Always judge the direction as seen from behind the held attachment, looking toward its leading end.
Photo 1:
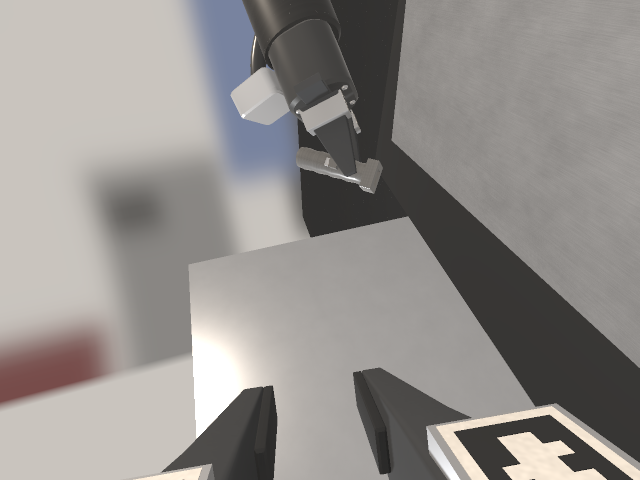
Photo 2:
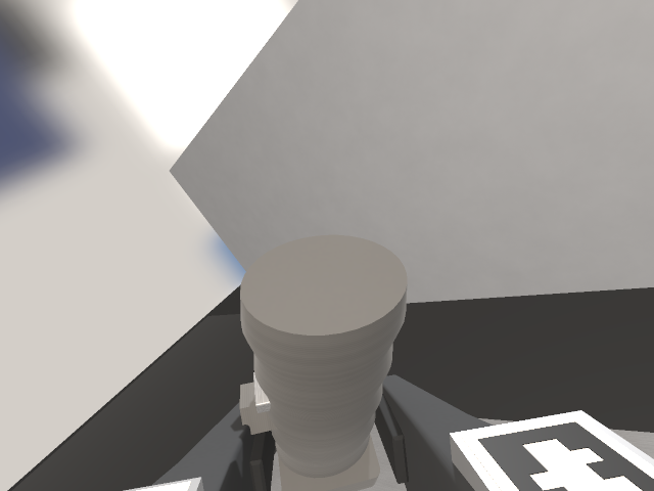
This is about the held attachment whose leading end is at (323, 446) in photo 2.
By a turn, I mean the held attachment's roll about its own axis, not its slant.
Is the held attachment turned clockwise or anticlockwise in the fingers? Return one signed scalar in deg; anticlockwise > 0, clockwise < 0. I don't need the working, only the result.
4
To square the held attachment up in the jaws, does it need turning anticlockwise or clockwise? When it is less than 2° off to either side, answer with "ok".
Clockwise
